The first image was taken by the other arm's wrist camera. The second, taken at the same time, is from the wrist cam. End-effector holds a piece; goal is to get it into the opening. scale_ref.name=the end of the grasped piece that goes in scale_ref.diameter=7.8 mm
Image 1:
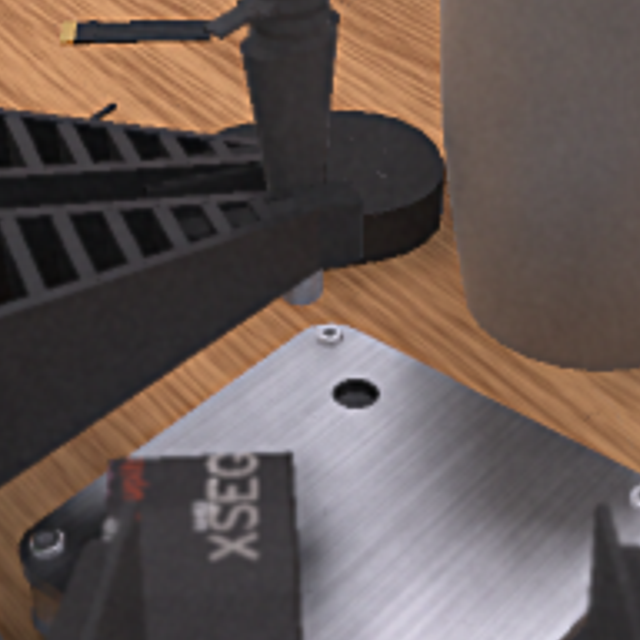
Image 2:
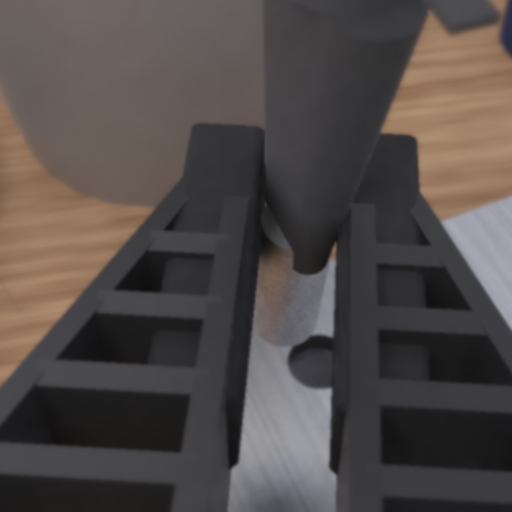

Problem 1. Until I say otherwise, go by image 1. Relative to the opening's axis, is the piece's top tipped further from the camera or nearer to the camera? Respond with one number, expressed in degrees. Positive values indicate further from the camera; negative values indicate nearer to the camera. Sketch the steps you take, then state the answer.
If it were straight, the piece would be seen about 54° from end-on
It's seen about 49° from end-on
Its top leans 54 - 49 = 5° nearer to the camera, so its tip points further from the camera
=> -5
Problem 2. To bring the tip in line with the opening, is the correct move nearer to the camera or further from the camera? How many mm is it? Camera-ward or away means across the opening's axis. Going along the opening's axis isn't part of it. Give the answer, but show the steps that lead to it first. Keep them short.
Image 1: tip at (301, 291), opening at (355, 393)
Image 2: tip at (283, 319), opening at (319, 361)
Let g be the gap along the axis, d the offset away from image 1's camera, and s the offset to the right in image 1
s ≈ -9.7 mm
In image 1 it looks 17.7 mm out along the axis: 0.77 g + 0.64 d + 0.02 s = 17.7
In image 2 it looks -4.6 mm across the axis (right is positive): -0.94 d + 0.34 s = -4.6
Solving: g = 22.1 mm, d = 1.4 mm
=> nearer, 1.4 mm
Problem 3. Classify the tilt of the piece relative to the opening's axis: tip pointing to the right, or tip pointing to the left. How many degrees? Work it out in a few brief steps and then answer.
Tip at (301, 291)
50 mm back along its center line: (290, 37)
If it were straight, that would be at (295, 23)
The difference has a component of 4.2 px to the left
At about 6.6 px/mm, that's 4.2 / 6.6 = 0.6 mm
Its top leans asin(0.6 / 50) = 1° that way, so its tip points to the right
=> right, 1 deg
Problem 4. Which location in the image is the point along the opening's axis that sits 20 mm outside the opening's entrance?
(356, 305)
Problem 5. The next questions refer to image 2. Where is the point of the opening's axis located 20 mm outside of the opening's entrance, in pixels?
(326, 273)
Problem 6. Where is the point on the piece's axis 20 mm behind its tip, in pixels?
(300, 212)
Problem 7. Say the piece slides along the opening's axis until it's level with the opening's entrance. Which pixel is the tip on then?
(280, 415)
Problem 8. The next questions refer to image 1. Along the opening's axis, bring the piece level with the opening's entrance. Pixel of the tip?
(303, 389)
